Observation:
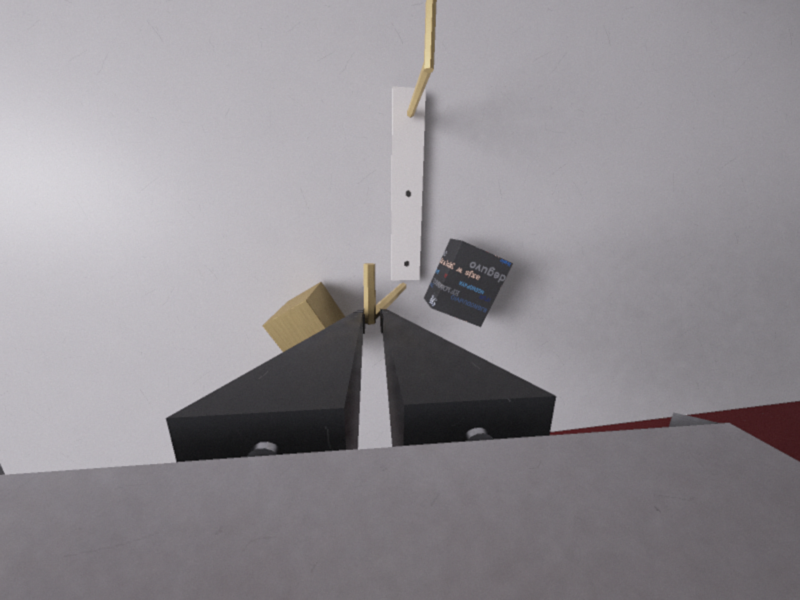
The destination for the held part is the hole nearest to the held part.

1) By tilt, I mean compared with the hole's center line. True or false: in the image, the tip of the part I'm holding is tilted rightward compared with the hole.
True
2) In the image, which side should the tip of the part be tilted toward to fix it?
Left
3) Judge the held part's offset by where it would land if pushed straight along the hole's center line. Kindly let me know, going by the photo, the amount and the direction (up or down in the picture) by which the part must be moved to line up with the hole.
Up, 13 mm
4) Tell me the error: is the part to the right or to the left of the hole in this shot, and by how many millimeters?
To the left, 8 millimeters
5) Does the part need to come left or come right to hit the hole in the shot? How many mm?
Right, 8 mm
